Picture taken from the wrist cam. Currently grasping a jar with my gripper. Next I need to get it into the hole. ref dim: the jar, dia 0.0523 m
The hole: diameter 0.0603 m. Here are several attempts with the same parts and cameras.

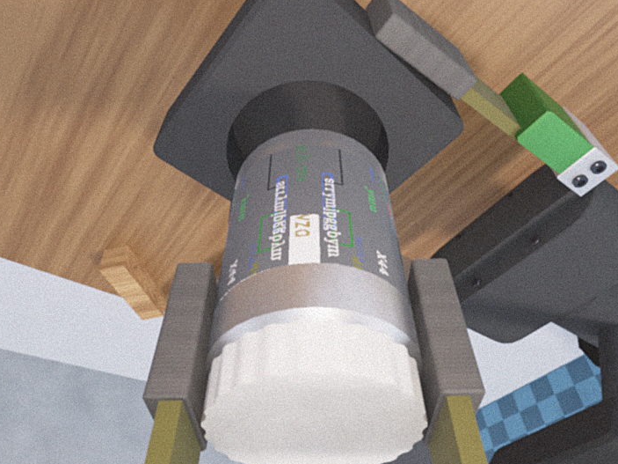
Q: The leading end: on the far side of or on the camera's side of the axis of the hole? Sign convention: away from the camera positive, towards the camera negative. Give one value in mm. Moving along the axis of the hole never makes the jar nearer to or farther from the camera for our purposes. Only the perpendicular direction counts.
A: 2
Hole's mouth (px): (307, 158)
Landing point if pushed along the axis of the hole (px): (310, 163)
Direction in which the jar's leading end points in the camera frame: [-0.01, -0.70, 0.72]

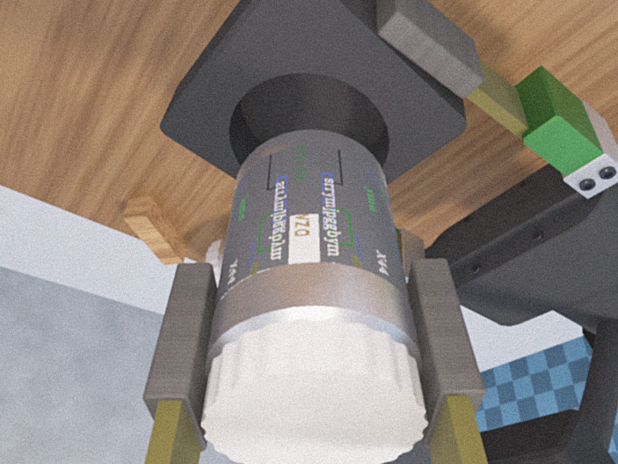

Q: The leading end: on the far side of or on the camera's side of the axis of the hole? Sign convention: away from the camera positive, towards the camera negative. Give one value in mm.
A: 1
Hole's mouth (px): (308, 145)
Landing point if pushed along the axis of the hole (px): (316, 149)
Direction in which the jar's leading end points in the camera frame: [-0.01, -0.69, 0.72]

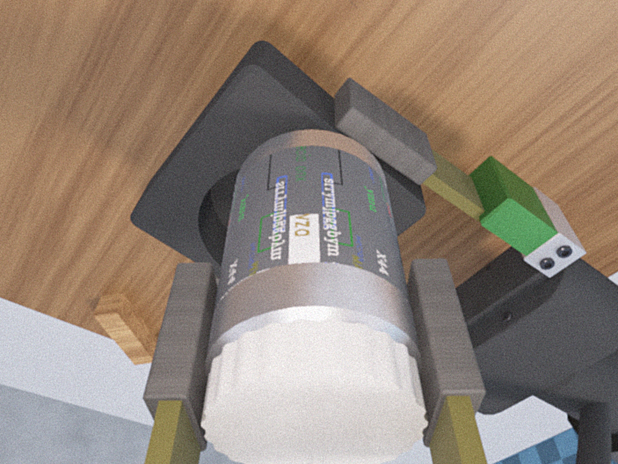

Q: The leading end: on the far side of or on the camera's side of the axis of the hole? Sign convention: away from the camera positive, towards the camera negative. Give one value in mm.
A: -24
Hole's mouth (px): (275, 232)
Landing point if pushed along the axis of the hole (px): (311, 185)
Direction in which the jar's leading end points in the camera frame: [-0.01, -0.69, 0.72]

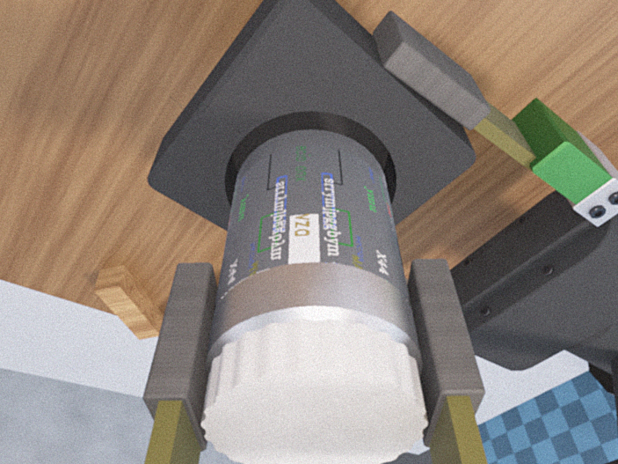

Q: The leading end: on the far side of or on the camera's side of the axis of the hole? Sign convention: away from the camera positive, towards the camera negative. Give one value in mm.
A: 0
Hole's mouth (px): (310, 189)
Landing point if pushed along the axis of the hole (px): (310, 189)
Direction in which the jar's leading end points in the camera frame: [-0.01, -0.69, 0.72]

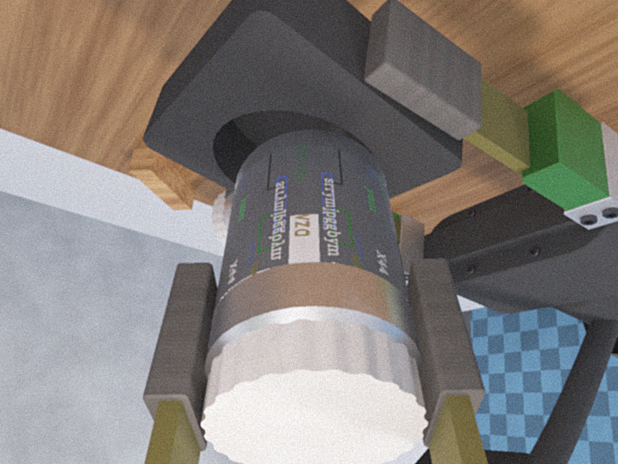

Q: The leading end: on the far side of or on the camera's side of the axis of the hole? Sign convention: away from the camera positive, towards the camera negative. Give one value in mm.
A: -2
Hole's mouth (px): (295, 168)
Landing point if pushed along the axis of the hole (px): (315, 169)
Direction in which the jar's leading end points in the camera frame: [-0.01, -0.69, 0.72]

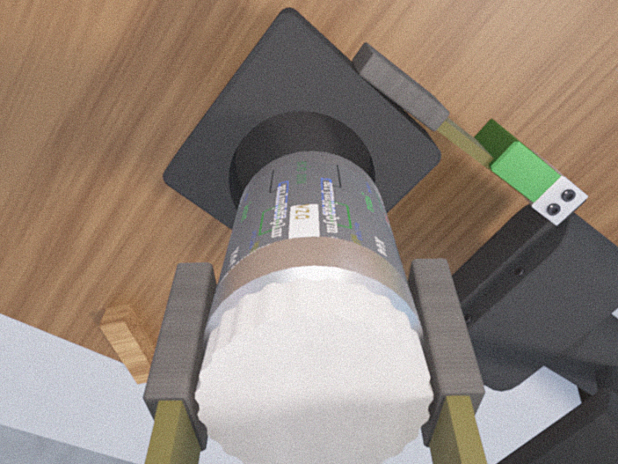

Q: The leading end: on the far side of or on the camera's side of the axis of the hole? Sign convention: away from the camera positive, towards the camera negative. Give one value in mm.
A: 1
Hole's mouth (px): (302, 184)
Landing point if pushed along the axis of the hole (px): (310, 186)
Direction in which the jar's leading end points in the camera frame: [-0.01, -0.51, 0.86]
